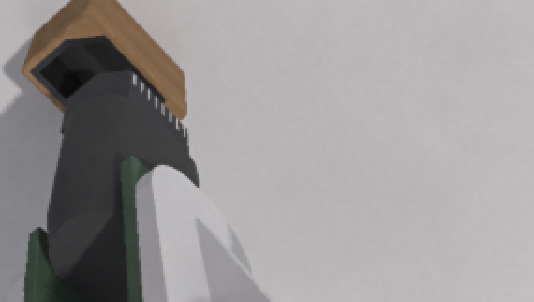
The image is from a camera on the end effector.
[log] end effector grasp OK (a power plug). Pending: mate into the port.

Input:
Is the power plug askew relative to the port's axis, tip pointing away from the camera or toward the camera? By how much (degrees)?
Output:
0°

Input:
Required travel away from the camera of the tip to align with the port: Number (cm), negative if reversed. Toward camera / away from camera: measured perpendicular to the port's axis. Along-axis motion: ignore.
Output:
0.00
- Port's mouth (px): (105, 92)
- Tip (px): (133, 119)
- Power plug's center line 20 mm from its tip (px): (130, 187)
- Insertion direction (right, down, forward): [0.07, -0.49, 0.87]
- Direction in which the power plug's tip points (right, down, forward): [0.07, -0.49, 0.87]
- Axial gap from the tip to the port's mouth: 0.87 cm
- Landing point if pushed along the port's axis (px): (135, 95)
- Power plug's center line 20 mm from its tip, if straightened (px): (130, 187)
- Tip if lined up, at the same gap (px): (102, 116)
